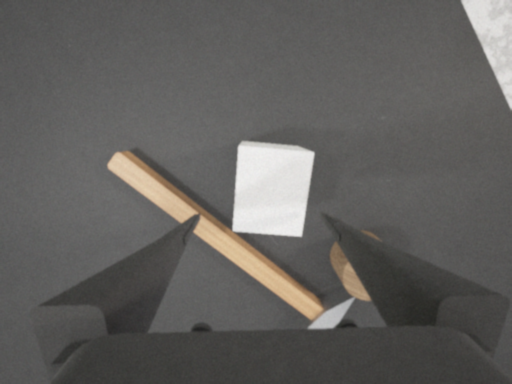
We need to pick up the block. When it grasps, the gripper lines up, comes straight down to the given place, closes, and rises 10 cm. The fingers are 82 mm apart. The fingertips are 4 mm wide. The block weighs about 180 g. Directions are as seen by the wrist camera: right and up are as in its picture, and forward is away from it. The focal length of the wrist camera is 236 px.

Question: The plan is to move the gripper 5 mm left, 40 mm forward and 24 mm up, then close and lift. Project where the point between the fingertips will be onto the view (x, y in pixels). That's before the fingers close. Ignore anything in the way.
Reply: (253, 182)

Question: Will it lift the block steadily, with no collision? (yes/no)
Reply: yes

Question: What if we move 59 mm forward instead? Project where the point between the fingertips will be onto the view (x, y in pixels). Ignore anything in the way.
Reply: (258, 208)

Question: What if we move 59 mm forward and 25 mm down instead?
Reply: (258, 235)

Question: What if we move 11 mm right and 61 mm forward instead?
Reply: (270, 208)

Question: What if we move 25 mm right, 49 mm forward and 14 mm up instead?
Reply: (286, 193)
